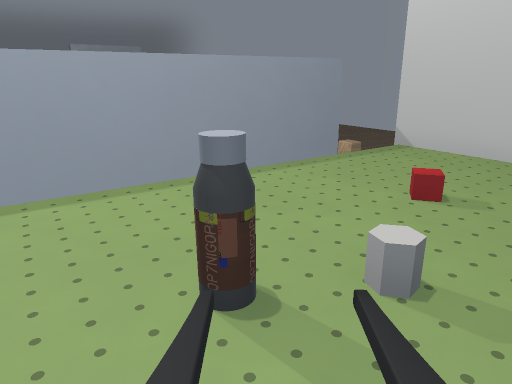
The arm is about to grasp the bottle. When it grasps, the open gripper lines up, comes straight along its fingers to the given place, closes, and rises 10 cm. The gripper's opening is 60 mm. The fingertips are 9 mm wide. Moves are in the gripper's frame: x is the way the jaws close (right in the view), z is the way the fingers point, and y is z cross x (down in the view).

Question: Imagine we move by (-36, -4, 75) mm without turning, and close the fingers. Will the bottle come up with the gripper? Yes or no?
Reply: Yes

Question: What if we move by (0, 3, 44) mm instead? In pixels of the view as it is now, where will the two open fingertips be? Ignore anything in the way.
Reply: (223, 255) and (332, 255)

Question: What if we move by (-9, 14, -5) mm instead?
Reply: (193, 331) and (333, 330)

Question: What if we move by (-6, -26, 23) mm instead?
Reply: (205, 222) and (333, 221)

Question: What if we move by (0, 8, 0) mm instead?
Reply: (214, 312) and (352, 312)

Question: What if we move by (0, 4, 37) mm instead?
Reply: (222, 264) and (335, 263)

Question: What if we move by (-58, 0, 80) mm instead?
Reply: (139, 226) and (232, 225)

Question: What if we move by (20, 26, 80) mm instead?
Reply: (259, 262) and (350, 261)
